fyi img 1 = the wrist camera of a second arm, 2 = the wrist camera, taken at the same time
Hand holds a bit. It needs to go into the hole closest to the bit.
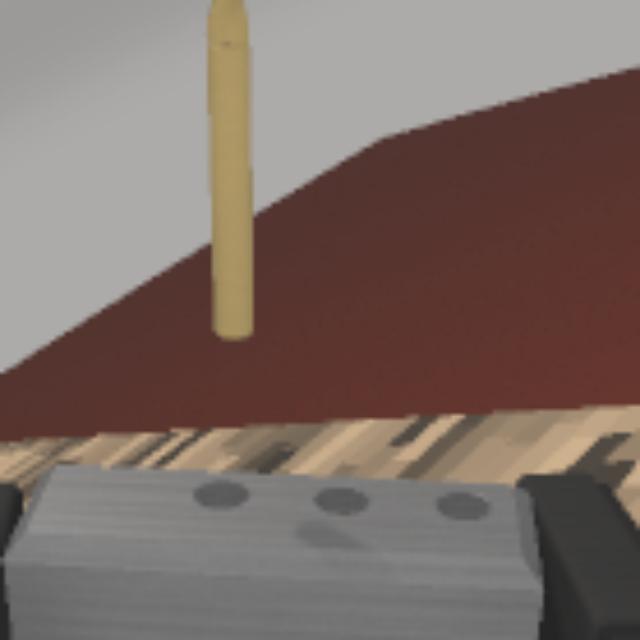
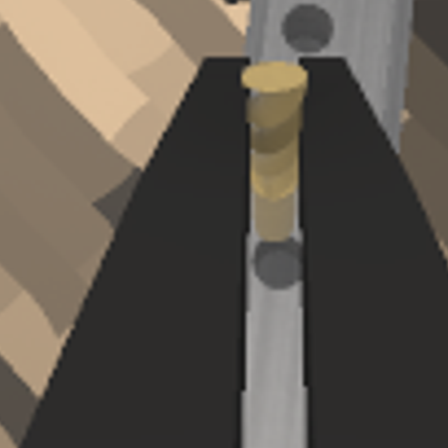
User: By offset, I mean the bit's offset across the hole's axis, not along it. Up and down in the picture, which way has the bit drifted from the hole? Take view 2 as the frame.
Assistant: Up
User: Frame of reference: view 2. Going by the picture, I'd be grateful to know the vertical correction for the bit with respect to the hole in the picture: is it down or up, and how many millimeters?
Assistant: Down, 1.6 mm
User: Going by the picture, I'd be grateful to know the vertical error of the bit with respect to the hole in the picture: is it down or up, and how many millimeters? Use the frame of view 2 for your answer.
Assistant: Up, 1.6 mm
